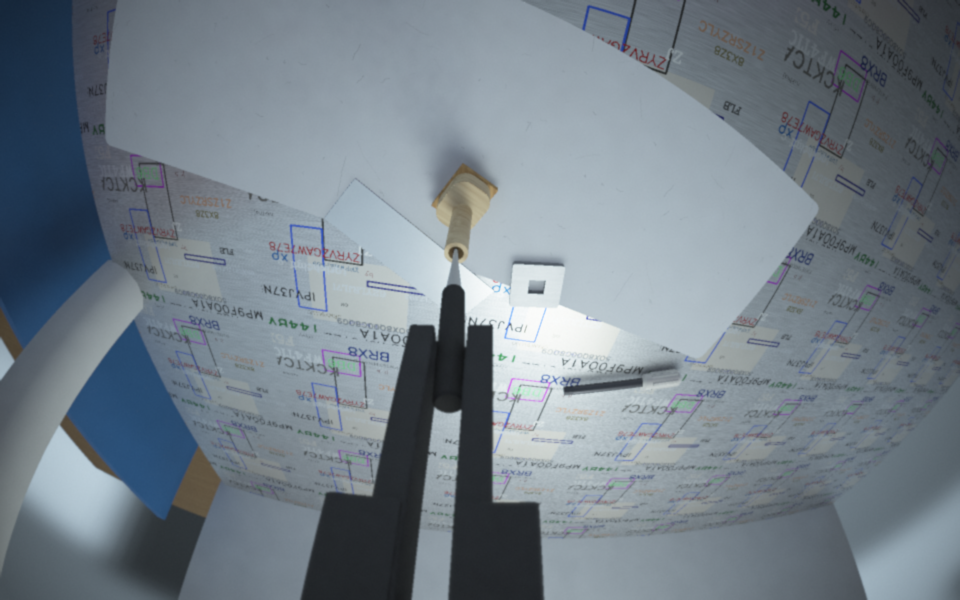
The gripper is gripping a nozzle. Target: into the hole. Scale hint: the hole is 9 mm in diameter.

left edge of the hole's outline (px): (448, 252)
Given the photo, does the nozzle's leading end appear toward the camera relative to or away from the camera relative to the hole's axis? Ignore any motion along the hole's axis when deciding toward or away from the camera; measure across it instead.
toward
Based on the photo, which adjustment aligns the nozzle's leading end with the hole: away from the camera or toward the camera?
away
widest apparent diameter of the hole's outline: 16 px
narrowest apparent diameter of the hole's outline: 14 px
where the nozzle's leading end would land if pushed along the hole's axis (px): (456, 248)
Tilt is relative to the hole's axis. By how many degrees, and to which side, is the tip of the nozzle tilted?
2.4° to the left
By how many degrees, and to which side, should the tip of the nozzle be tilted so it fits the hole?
2.4° to the right
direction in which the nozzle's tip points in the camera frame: [-0.03, -0.53, 0.85]
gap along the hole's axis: 2 mm
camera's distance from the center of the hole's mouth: 23.1 cm
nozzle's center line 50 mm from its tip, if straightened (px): (447, 304)
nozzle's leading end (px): (455, 250)
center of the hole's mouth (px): (456, 253)
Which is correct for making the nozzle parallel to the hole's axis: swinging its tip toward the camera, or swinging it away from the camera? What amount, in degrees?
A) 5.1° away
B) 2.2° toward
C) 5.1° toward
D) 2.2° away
C
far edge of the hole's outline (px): (455, 260)
